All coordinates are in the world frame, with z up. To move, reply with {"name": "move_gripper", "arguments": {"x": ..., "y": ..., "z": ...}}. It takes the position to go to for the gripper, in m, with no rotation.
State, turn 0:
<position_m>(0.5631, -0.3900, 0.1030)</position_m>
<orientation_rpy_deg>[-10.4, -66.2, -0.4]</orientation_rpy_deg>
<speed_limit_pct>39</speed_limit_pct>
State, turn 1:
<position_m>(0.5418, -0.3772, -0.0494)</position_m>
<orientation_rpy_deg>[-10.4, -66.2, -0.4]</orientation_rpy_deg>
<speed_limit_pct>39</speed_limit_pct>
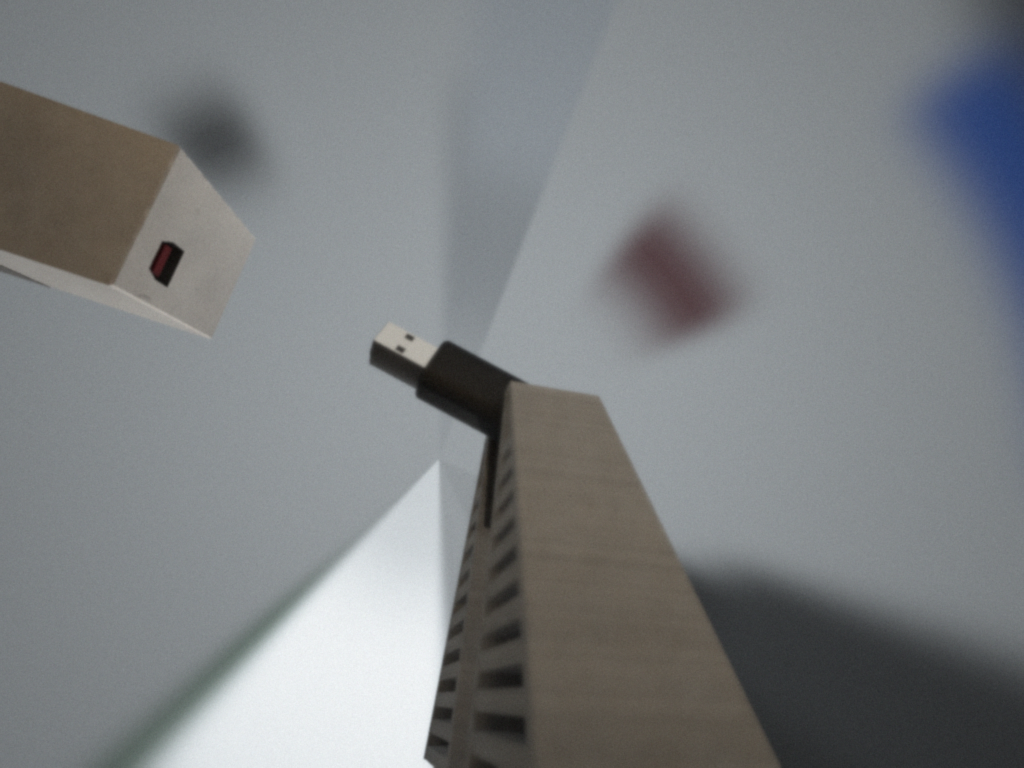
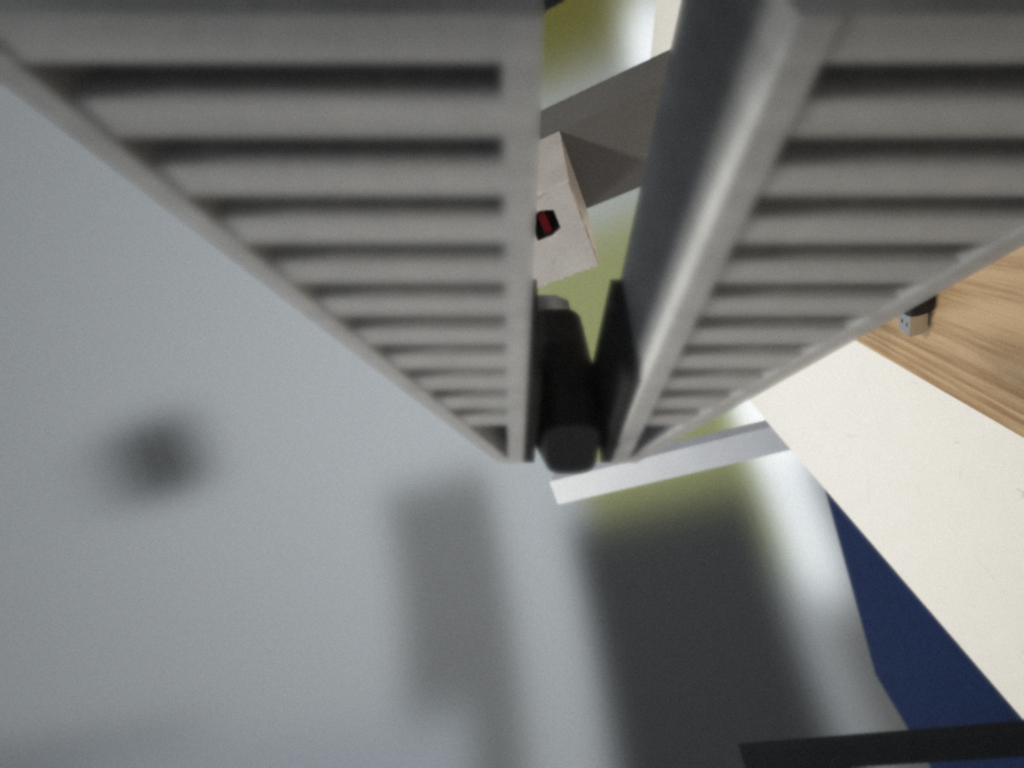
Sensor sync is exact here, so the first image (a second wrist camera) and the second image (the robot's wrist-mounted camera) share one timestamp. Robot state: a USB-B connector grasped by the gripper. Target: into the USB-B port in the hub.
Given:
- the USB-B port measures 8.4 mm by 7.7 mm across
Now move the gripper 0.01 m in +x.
{"name": "move_gripper", "arguments": {"x": 0.5518, "y": -0.3772, "z": -0.0494}}
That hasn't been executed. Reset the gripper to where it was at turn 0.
{"name": "move_gripper", "arguments": {"x": 0.5631, "y": -0.3900, "z": 0.1030}}
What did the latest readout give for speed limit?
39%
